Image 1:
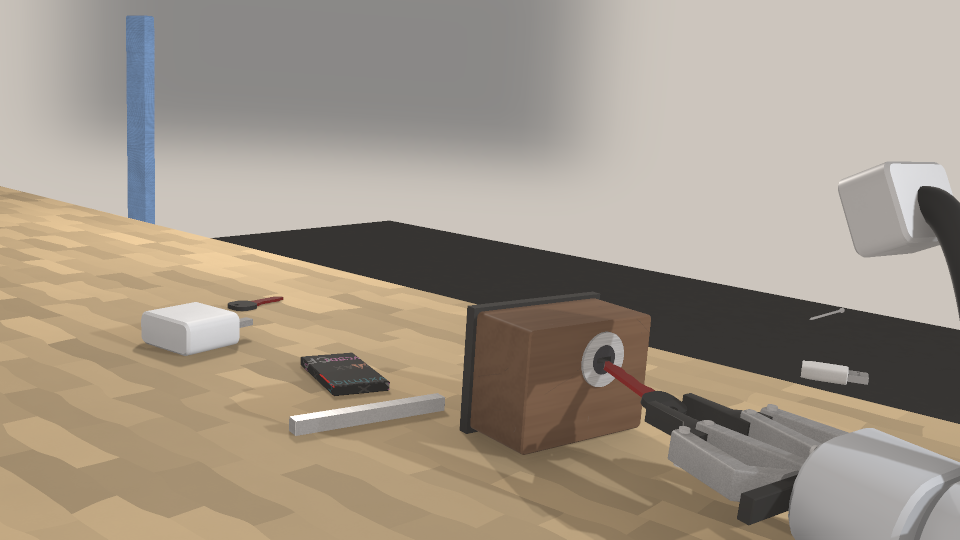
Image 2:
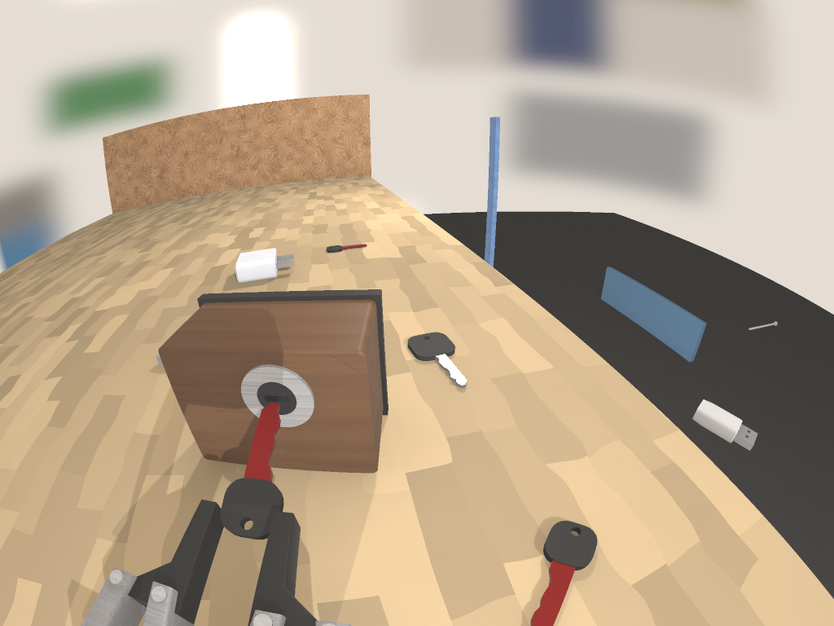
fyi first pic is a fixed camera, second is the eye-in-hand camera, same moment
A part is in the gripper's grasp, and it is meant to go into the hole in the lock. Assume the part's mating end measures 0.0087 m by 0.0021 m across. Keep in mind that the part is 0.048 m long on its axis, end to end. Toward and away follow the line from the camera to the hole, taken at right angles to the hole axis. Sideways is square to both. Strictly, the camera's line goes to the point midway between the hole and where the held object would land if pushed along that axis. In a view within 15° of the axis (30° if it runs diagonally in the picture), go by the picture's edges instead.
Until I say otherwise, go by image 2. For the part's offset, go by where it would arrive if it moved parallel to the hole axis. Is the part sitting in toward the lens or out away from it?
out
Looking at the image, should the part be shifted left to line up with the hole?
Yes
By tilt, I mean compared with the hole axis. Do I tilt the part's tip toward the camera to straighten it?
No.
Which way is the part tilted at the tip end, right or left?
Left
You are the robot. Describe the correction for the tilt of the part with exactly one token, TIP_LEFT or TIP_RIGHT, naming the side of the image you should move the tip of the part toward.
TIP_RIGHT
